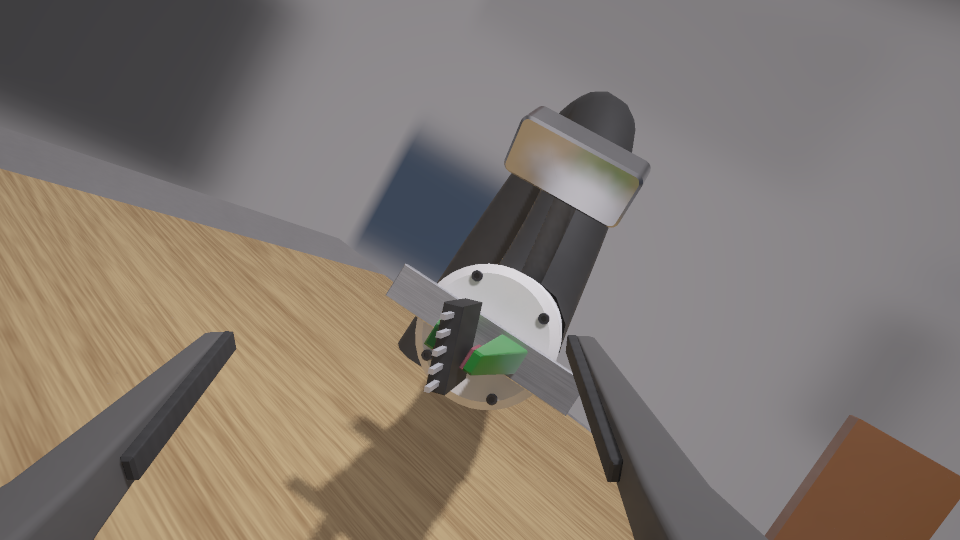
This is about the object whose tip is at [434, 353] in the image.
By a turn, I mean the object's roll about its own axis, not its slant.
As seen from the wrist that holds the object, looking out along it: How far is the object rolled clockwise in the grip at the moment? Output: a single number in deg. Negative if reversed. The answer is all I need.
19
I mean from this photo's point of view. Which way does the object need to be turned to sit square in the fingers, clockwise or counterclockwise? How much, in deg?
Clockwise, 19°
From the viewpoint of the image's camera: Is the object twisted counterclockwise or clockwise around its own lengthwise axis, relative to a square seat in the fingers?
Counterclockwise
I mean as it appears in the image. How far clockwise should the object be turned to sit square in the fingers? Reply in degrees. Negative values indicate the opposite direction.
19
